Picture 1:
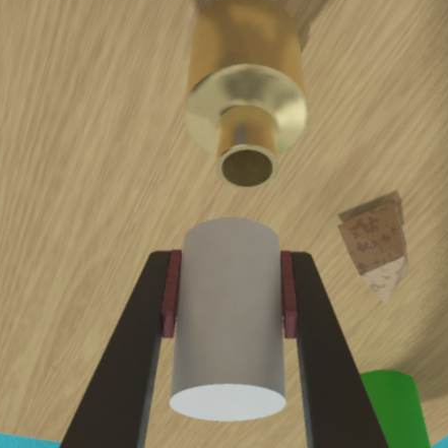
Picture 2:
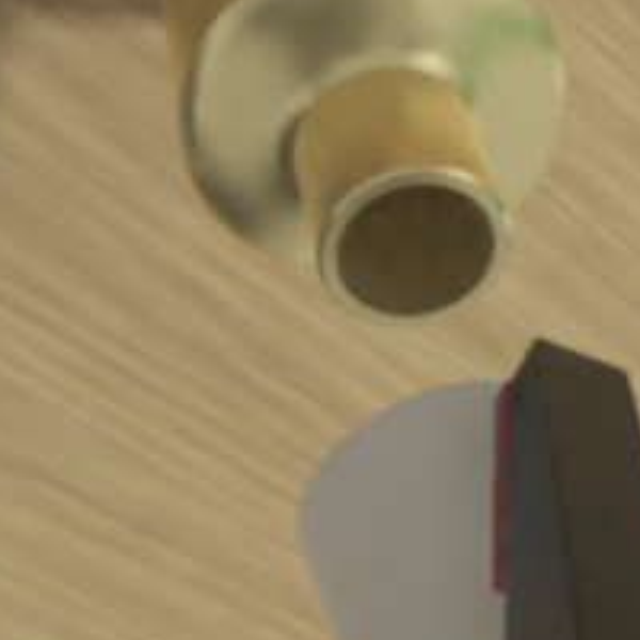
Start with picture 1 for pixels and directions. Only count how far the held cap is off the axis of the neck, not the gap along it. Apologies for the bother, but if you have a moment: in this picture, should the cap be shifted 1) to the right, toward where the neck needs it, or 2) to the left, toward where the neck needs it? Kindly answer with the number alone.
1

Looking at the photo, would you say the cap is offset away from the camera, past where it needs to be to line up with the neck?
No

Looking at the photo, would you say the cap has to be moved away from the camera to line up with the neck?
Yes

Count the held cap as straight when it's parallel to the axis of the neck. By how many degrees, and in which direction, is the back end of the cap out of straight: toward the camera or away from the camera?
8.8°, away from the camera

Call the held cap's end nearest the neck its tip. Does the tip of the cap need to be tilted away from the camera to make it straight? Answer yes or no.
yes

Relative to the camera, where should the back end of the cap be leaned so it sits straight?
Toward the camera
